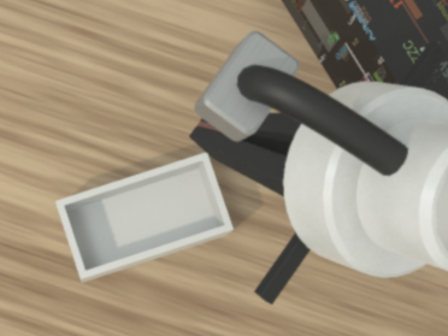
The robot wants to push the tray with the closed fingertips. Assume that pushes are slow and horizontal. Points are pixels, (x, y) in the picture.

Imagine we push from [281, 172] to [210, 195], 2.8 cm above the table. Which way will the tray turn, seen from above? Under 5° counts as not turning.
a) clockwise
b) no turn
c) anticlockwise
b

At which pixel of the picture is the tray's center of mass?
[142, 219]
